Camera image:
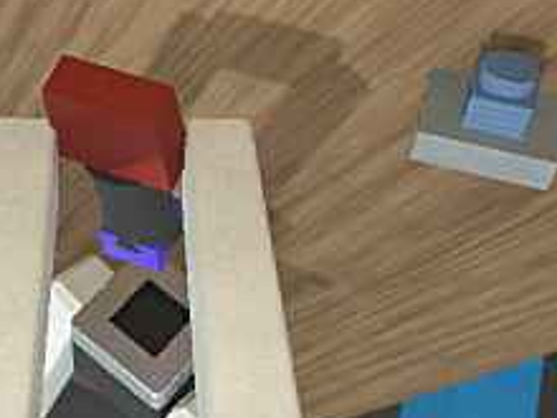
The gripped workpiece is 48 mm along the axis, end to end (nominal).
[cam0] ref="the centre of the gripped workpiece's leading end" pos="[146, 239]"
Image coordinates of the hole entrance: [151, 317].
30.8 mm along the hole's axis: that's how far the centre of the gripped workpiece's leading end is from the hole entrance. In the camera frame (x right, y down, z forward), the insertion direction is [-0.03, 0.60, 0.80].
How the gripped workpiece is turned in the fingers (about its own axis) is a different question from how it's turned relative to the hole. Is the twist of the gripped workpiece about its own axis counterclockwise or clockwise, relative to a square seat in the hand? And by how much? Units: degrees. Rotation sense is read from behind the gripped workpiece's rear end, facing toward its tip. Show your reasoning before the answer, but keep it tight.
Across its tip, its midline runs from [120, 230] to [172, 248]
Square in the fingers, that would run from [117, 241] to [174, 237]
So it's rolled about 25° clockwise
So: Clockwise, 25 deg

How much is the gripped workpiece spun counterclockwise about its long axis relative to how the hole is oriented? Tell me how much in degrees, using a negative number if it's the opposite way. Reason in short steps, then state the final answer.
Across its tip, its midline runs from [120, 230] to [172, 248]
Matched to the hole, that would run from [125, 223] to [168, 254]
So it's rolled about 16° counterclockwise
So: 16

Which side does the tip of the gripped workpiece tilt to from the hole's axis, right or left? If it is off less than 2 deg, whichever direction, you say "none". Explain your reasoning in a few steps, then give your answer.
Tip at [146, 239]
30 mm back along its center line: [123, 152]
If it were straight, that would be at [150, 152]
The difference has a component of 26.4 px left
At about 5.97 px/mm, that's 26.4 / 5.97 = 4.4 mm
Its rear end leans asin(4.4 / 30) = 8° that way, so its tip points right
So: Right

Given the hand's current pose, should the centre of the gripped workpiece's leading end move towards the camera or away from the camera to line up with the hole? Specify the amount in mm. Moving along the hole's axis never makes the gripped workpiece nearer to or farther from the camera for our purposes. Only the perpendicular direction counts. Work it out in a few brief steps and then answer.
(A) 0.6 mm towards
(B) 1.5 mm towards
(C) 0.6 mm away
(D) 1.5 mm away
Tip at [146, 239], hole at [151, 317]
Gap along the axis ≈ 30.8 mm
Pushed straight in, it lands at [143, 310]
Its miss has a component of 6.6 px away from the camera
Scale that way ≈ 4.45 px/mm
Offset = 6.6 / 4.45 = 1.5 mm
So: B

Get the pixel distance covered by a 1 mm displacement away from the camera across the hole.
4.5

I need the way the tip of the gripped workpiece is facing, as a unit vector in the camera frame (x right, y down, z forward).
[0.12, 0.60, 0.79]

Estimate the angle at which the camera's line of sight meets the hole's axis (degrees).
25 deg

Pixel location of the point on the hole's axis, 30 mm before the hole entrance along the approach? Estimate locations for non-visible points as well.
[155, 248]
